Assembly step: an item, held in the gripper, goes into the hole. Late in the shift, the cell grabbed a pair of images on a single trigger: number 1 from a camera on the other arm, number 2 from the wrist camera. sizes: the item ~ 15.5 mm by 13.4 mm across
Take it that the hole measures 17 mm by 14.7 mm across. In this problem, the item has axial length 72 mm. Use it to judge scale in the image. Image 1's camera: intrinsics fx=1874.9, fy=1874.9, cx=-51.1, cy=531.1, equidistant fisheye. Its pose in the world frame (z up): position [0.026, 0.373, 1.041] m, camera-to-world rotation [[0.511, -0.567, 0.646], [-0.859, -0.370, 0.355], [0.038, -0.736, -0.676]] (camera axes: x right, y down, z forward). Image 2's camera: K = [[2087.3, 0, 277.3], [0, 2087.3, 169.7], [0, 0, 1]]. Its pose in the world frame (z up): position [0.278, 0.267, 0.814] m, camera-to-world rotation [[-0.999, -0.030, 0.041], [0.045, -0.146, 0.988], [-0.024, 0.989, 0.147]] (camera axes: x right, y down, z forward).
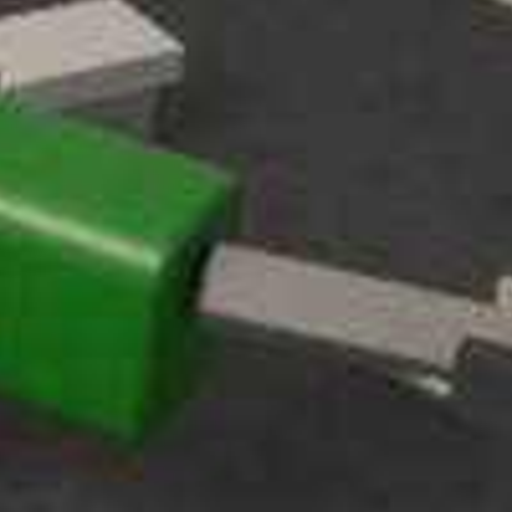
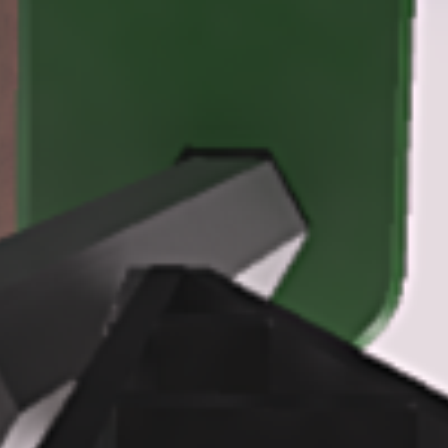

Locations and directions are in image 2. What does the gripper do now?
Swing the item's tail end 13 degrees right, pivoting on its tip. Move the item 0.8 mm left. Then slide it straight in.
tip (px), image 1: [208, 285]
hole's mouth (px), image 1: [196, 278]
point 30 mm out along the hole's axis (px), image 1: [348, 334]
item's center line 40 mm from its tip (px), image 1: [424, 334]
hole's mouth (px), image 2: [225, 221]
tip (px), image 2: [231, 226]
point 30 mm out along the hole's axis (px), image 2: [200, 281]
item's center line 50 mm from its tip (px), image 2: [37, 334]
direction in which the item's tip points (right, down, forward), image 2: [0.27, -0.14, 0.95]
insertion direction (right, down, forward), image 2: [0.04, -0.15, 0.99]
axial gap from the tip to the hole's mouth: 2.8 mm
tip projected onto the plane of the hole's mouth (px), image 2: [233, 222]
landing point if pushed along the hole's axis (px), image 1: [194, 280]
